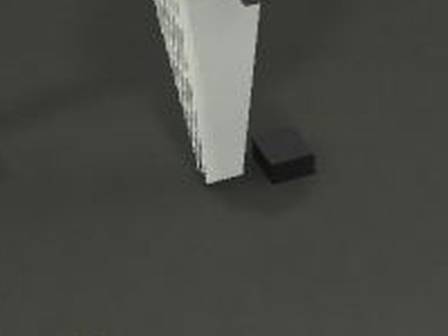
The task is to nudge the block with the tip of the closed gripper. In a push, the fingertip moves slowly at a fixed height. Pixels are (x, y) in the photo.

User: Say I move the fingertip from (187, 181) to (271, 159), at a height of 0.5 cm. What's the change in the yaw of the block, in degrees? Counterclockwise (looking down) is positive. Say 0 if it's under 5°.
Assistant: 0
